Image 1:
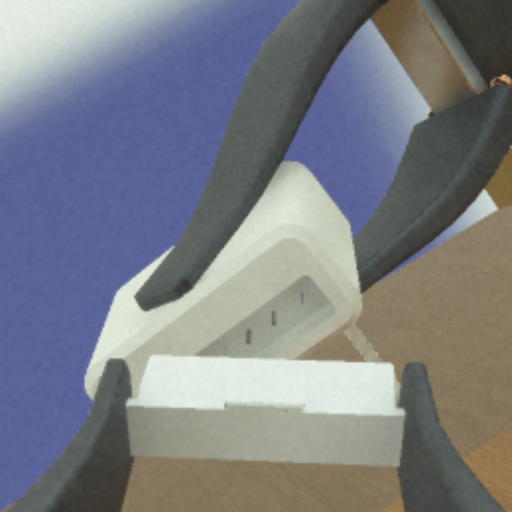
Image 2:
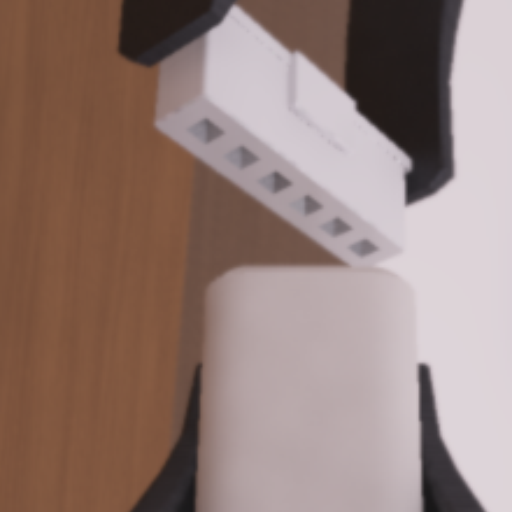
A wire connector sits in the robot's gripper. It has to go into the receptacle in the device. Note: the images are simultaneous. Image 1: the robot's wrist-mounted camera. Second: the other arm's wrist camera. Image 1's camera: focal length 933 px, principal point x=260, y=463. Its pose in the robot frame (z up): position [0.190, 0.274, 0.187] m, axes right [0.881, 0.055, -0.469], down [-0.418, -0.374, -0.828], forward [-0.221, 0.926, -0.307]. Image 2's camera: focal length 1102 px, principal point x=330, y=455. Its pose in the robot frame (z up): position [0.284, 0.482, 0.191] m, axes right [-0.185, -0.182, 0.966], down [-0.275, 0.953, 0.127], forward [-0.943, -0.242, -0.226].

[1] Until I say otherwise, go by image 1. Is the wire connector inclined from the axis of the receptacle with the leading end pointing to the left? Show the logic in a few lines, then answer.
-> Leading end at x=270, y=381
10 mm back along its center line: x=266, y=414
If it were straight, that would be at x=269, y=413
The difference has a component of 2.8 px to the left
At about 6.54 px/mm, that's 2.8 / 6.54 = 0.4 mm
Its tail end leans asin(0.4 / 10) = 2° that way, so its leading end points to the right
Final answer: no
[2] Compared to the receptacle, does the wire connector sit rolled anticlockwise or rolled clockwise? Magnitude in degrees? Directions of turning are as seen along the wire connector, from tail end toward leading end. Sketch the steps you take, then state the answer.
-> Across its leading end, its midline runs from x=151, y=377 to x=391, y=385
Matched to the receptacle, that would run from x=181, y=440 to x=370, y=315
So it's rolled about 39° clockwise
Final answer: clockwise, 39°
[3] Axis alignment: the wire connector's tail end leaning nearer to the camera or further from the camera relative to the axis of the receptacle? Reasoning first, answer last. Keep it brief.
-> If it were straight, the wire connector would be seen about 29° from end-on
It's seen about 31° from end-on
Its tail end leans 31 - 29 = 2° further from the camera, so its leading end points nearer to the camera
Final answer: further
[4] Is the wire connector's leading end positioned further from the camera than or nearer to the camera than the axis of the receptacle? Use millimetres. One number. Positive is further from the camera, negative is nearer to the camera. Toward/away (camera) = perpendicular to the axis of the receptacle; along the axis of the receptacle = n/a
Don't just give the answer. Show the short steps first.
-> Image 1: leading end at x=270, y=381, receptacle at x=235, y=355
Image 2: leading end at x=290, y=194, receptacle at x=293, y=357
Let g be the gap along the axis, d the offset away from image 1's camera, and s the offset to the right in image 1
s ≈ 6.4 mm
In image 1 it looks 3.5 mm out along the axis: 0.46 g + 0.89 d - 0.04 s = 3.5
In image 2 it looks 20.3 mm out along the axis: 0.9 g - 0.3 d + 0.31 s = 20.3
Solving: g = 18.6 mm, d = -5.4 mm
Final answer: -5.4
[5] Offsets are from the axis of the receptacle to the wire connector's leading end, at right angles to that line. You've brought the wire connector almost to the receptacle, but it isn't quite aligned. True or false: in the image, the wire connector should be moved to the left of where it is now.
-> True
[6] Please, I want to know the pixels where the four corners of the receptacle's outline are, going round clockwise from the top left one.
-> x=137, y=396, x=307, y=272, x=338, y=311, x=170, y=429
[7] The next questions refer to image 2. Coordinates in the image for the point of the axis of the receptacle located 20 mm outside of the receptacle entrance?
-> x=295, y=220
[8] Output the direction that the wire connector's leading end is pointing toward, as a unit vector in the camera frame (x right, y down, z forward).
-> [0.00, 0.92, -0.40]
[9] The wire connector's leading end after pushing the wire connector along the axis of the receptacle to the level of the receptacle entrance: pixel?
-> x=288, y=326
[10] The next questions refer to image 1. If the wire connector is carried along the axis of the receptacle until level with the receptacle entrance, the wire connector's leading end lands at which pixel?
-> x=272, y=330
